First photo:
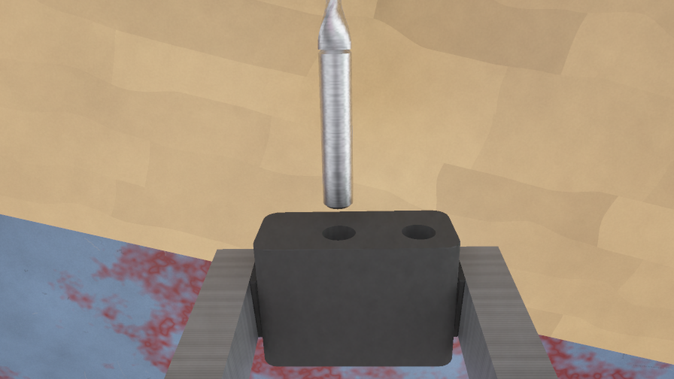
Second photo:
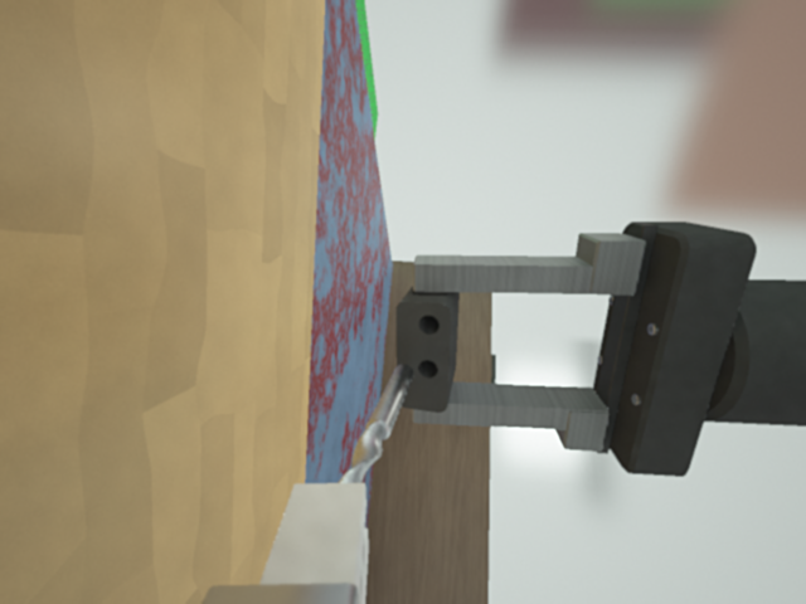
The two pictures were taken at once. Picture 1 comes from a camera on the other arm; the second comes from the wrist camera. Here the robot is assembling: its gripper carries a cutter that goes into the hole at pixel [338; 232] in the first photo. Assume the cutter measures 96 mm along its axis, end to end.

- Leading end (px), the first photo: (338, 204)
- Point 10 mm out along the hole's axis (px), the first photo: (337, 198)
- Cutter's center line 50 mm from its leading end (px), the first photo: (334, 20)
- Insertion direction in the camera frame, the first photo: [0.03, 0.94, 0.35]
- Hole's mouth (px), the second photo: (428, 369)
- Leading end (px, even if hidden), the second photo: (404, 371)
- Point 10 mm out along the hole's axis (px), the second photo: (424, 380)
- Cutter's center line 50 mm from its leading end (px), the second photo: (371, 444)
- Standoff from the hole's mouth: 4 mm
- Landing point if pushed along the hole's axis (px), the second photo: (406, 367)
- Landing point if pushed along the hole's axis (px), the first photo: (338, 218)

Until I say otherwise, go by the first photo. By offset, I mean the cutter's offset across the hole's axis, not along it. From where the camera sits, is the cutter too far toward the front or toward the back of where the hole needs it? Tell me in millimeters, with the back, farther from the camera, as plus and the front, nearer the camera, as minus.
+10 mm

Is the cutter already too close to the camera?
No

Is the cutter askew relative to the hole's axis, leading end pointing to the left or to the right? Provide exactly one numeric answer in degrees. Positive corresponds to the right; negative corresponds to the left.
0
